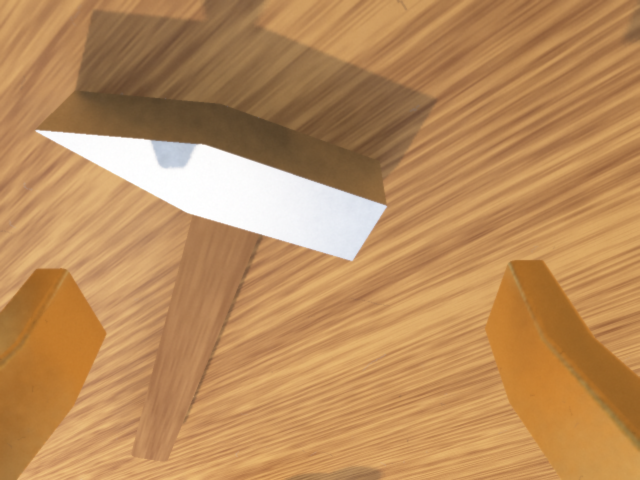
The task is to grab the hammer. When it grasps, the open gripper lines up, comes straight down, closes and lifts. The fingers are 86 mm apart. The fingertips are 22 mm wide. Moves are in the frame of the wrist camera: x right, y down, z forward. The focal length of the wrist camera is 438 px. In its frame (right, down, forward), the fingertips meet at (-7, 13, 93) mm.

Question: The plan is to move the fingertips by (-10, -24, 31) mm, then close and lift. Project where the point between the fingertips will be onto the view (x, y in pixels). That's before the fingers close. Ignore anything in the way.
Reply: (261, 201)

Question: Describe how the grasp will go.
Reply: It's held firmly, and lifts cleanly.
